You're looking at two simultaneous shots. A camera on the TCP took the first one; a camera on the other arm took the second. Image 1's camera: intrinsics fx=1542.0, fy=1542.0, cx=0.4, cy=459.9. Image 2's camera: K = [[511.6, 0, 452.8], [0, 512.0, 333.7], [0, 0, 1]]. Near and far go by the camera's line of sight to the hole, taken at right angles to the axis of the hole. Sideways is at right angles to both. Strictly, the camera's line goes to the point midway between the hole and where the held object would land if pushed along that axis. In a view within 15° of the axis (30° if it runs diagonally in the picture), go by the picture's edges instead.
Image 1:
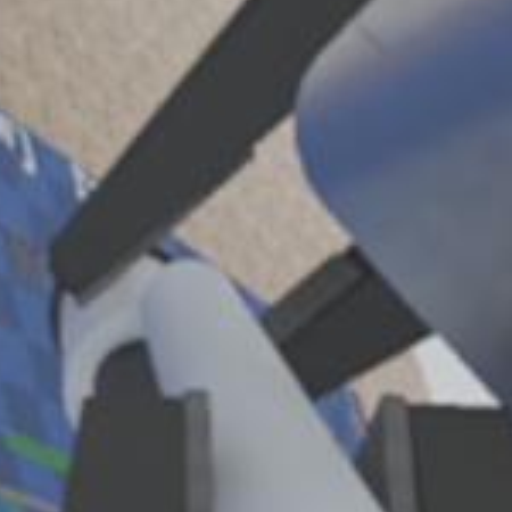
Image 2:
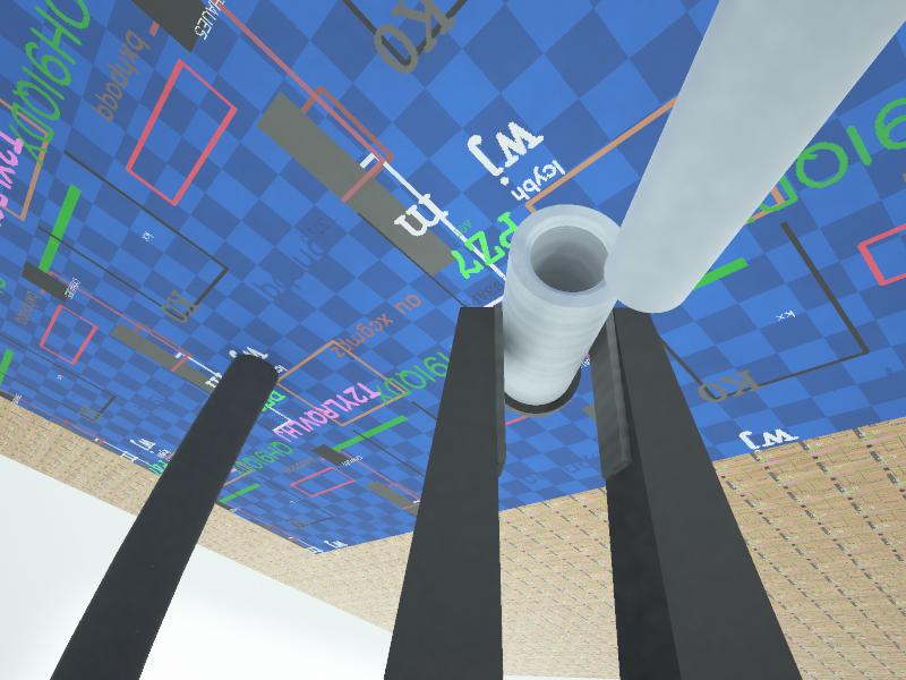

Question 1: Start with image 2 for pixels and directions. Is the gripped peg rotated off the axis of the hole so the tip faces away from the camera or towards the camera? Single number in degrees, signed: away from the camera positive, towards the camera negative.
0

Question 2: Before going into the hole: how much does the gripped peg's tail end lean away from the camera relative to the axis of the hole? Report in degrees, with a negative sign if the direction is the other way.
0

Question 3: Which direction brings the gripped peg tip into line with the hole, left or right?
Left

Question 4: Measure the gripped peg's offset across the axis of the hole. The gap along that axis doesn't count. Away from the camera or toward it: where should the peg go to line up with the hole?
Away from it
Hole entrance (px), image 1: (143, 390)
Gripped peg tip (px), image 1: (188, 308)
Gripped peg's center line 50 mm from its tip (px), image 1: (271, 487)
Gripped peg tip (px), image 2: (647, 275)
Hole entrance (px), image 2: (570, 253)
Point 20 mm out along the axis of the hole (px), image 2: (616, 114)
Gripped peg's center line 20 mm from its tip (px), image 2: (756, 92)
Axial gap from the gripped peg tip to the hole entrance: 9 mm
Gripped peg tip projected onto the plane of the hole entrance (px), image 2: (620, 318)
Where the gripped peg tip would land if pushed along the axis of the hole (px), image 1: (179, 289)
